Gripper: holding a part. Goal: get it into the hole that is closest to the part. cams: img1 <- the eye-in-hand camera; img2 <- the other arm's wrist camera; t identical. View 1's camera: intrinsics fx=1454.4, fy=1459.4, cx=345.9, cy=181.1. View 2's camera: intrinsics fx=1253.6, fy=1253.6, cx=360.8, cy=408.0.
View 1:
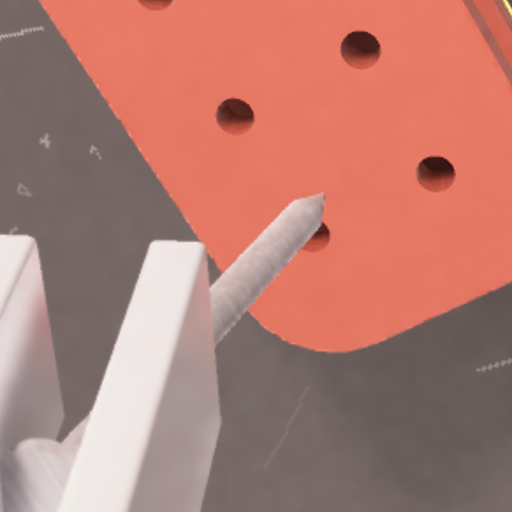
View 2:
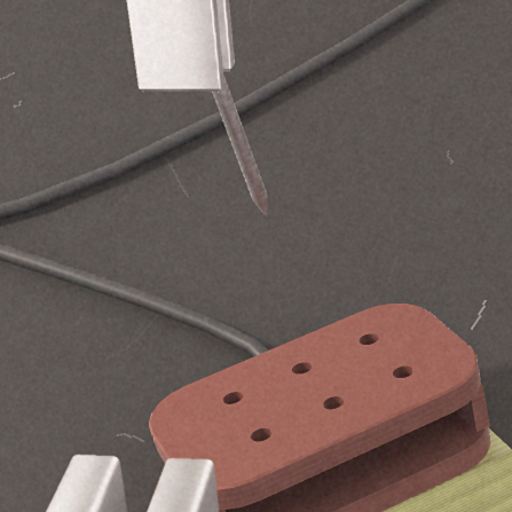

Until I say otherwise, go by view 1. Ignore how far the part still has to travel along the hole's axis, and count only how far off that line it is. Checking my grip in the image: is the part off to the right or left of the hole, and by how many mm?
Right, 1.4 mm
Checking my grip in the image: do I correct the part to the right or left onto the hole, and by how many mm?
Left, 1.4 mm
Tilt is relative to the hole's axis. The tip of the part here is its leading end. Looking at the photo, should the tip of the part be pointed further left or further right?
It should be pointed further left.
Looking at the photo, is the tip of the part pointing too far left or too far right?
It's pointing too far right.
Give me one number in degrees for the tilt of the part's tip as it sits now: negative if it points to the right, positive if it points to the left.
-11°
